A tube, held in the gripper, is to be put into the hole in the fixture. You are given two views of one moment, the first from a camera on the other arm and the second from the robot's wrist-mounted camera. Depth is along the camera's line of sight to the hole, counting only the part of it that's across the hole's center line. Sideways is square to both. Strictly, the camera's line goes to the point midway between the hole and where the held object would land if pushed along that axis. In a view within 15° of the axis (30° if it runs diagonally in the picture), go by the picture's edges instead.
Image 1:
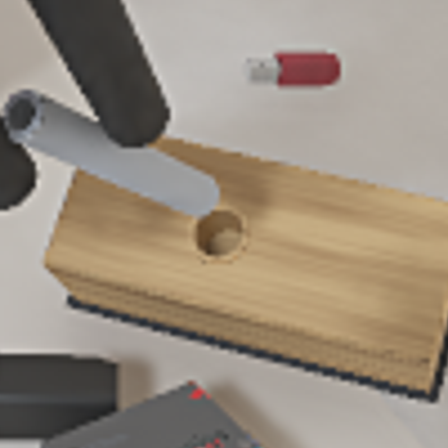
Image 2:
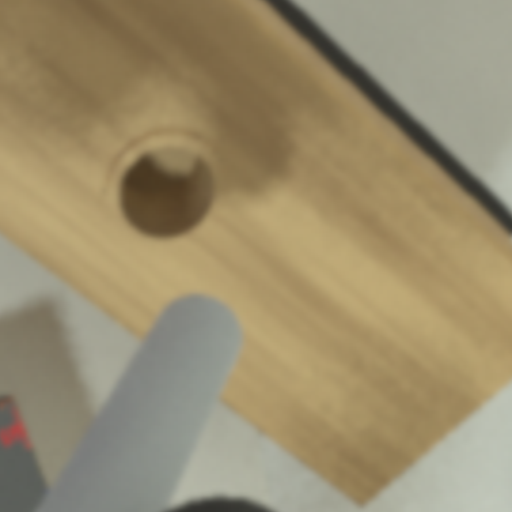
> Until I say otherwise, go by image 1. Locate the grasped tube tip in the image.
(199, 195)
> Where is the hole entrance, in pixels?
(218, 233)
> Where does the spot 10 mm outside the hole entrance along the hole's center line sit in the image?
(212, 220)
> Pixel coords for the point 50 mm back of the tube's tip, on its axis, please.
(75, 139)
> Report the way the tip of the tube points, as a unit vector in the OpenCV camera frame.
[0.41, 0.22, 0.89]
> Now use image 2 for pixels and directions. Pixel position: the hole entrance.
(166, 193)
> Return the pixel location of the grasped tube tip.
(198, 336)
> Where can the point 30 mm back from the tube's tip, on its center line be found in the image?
(127, 467)
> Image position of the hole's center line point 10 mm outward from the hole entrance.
(175, 221)
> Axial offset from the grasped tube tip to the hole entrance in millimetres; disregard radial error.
35.3 mm
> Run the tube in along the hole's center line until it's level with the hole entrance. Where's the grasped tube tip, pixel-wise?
(163, 217)
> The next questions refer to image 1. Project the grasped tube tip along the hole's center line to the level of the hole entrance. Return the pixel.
(222, 244)
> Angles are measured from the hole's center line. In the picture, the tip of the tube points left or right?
right
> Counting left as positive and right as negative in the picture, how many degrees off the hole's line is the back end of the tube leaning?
20°
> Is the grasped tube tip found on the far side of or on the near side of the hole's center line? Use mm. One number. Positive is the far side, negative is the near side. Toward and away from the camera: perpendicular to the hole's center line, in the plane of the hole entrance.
-3.3
